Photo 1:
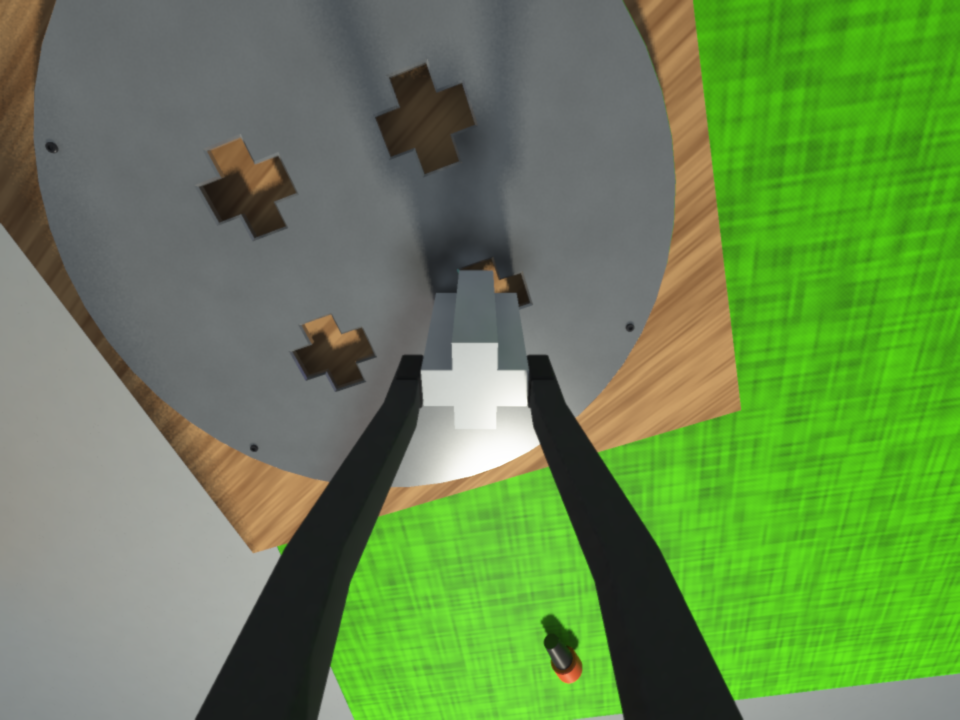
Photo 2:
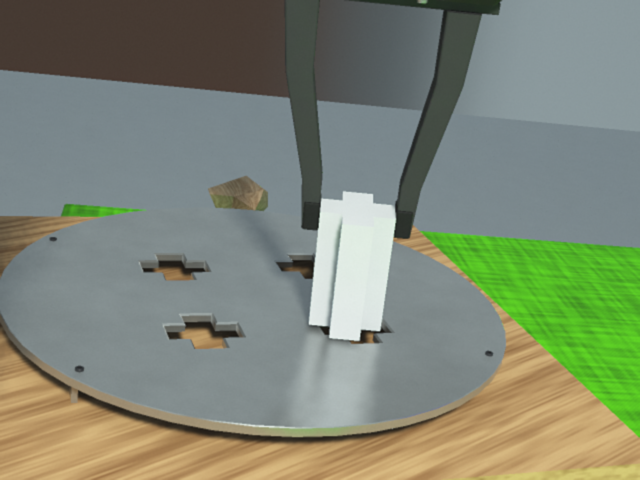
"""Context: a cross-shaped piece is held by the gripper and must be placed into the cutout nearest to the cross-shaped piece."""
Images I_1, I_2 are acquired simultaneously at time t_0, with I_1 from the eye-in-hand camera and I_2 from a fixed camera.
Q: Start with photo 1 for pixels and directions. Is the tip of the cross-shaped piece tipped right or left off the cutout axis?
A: Right
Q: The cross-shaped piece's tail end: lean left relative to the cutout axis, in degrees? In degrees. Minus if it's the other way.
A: 3
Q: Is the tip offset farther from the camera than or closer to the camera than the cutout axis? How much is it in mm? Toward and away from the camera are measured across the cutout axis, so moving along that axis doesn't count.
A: 1.1 mm farther
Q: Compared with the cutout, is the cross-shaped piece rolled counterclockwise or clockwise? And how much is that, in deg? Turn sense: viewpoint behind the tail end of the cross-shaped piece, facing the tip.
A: 19° clockwise
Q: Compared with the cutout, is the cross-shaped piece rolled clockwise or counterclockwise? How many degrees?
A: 19° clockwise
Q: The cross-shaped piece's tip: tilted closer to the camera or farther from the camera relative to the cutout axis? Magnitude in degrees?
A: 7° closer
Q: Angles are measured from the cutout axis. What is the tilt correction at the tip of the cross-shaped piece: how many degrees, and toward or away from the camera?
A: 7° away from the camera
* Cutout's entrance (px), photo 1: [488, 301]
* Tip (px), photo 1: [476, 307]
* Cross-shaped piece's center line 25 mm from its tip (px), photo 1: [475, 332]
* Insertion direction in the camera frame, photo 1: [-0.03, -0.42, 0.91]
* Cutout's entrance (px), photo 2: [354, 326]
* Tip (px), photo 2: [344, 319]
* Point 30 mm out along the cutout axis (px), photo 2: [362, 276]
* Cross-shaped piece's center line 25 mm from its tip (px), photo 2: [349, 280]
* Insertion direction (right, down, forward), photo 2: [-0.13, 0.93, 0.35]
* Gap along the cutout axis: 4.0 mm
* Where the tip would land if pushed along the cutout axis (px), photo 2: [343, 326]
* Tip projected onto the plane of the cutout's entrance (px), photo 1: [476, 305]
